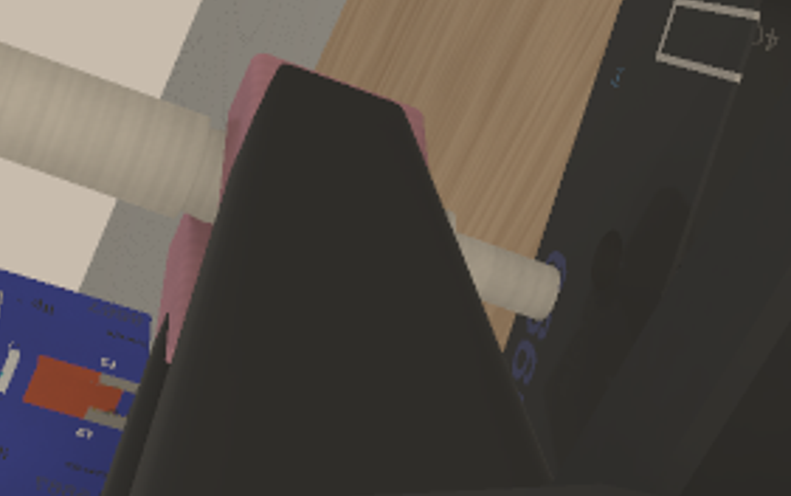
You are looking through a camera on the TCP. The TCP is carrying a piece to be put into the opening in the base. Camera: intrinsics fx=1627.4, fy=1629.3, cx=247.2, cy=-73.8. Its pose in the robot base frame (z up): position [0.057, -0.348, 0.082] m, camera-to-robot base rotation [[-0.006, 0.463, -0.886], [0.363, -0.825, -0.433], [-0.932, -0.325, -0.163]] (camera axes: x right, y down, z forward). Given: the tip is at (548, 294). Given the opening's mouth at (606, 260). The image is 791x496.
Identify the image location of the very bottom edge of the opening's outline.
(597, 290)

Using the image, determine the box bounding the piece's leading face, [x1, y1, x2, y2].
[535, 267, 560, 320]

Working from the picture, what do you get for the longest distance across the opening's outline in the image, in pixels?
63

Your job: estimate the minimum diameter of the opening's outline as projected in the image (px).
27

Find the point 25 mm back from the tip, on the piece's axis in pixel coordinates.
(301, 206)

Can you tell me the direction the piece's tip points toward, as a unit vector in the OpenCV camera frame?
[0.93, 0.35, 0.10]

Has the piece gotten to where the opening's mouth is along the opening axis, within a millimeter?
no

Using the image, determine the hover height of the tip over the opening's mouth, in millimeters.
4.6

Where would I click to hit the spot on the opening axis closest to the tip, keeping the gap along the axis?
(563, 245)

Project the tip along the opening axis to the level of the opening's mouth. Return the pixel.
(591, 308)

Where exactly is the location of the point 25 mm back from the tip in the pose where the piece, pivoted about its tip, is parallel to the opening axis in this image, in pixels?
(301, 215)

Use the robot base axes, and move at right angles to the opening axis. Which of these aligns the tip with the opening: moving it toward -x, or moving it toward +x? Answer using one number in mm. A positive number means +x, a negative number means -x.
-2.4

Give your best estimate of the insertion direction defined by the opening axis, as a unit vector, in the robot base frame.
[0.00, 0.00, -1.00]

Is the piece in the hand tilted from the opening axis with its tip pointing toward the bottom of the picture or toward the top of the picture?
down

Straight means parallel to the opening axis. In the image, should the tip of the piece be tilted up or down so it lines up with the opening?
up

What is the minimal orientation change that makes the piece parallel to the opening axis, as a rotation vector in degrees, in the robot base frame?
[0, 4, 0]

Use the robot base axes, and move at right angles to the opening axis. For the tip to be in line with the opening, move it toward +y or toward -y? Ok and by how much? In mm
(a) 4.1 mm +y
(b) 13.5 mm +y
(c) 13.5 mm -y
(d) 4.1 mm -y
a
